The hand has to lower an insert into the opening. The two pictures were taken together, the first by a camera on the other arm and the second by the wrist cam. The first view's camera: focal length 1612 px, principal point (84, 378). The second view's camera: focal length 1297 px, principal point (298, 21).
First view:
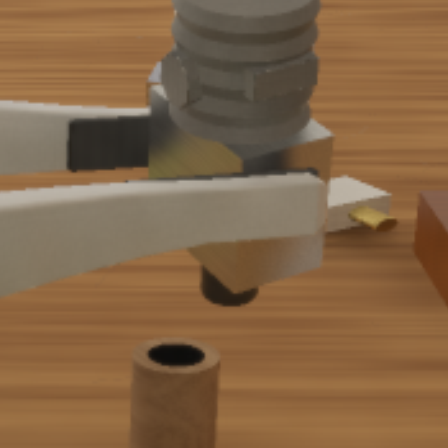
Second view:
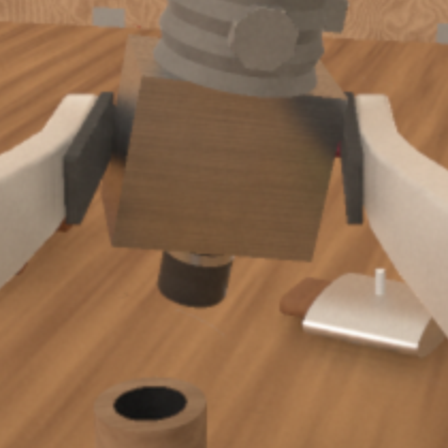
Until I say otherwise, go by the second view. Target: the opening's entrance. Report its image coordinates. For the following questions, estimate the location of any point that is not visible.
(150, 403)

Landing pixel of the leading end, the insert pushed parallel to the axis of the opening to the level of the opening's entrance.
(192, 378)

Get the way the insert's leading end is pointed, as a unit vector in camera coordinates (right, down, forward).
[-0.20, 0.94, 0.26]

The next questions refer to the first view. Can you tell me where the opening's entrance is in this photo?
(176, 354)

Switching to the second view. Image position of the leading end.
(191, 290)

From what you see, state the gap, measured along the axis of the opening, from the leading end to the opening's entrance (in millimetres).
12.7 mm

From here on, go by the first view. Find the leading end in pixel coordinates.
(229, 291)

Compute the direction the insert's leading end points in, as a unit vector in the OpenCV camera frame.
[0.00, 0.80, 0.60]

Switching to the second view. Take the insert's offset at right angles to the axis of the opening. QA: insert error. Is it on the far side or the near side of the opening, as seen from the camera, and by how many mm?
Far side, 6.4 mm

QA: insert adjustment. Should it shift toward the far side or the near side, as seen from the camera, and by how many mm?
Near side, 6.4 mm

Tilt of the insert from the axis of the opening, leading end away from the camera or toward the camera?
Away

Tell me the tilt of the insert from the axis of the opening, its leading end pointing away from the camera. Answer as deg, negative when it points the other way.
5

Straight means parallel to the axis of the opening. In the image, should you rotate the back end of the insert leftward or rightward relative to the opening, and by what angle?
Leftward, 11°

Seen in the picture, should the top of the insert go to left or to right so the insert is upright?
left

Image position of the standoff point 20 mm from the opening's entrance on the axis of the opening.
(146, 259)

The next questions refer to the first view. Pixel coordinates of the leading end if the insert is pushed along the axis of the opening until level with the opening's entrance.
(225, 363)

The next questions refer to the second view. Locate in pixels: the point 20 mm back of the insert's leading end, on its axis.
(218, 154)

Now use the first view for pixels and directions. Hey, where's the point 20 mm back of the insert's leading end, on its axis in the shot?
(235, 182)

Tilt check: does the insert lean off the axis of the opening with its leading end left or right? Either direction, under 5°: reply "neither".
neither
